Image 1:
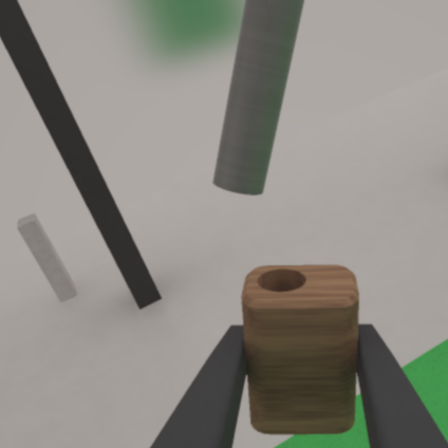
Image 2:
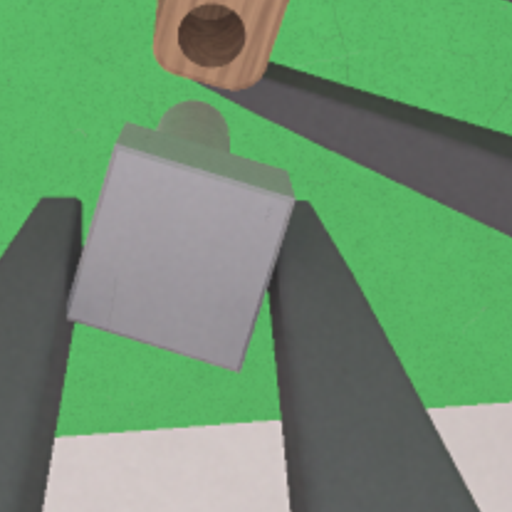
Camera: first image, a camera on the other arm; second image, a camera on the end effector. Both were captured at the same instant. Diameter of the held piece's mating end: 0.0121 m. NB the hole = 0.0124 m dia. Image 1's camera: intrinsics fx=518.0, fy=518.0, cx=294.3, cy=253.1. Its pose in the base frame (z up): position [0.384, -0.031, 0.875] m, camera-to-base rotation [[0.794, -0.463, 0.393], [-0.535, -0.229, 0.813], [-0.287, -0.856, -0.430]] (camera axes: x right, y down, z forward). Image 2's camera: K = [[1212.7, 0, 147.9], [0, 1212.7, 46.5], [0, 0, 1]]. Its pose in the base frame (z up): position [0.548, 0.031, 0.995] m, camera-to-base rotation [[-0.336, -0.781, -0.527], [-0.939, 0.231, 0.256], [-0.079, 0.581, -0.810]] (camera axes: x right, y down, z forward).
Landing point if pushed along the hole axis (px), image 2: (193, 81)
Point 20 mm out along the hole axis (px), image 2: (212, 76)
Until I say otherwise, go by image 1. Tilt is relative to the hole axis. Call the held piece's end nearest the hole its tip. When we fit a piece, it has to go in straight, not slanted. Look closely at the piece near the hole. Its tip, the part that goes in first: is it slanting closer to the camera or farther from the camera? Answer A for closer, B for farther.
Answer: A
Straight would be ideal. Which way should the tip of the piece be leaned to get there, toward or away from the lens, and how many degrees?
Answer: Away from the lens, 4°
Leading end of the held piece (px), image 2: (192, 136)
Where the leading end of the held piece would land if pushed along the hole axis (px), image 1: (244, 279)
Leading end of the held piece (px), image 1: (238, 187)
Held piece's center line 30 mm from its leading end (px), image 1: (264, 53)
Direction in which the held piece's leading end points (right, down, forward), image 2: [0.06, -0.09, 0.99]
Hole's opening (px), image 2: (211, 35)
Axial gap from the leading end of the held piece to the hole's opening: 24 mm
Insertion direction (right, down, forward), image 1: [0.02, 0.91, 0.42]
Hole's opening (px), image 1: (281, 280)
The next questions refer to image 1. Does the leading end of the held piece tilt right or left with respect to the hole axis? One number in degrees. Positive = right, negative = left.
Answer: -15
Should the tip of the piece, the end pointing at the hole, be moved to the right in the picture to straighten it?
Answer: Yes
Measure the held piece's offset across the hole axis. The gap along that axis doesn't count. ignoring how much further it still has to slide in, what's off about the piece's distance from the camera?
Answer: it's too far
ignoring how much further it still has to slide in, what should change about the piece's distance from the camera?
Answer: make it closer
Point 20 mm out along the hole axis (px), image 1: (278, 205)
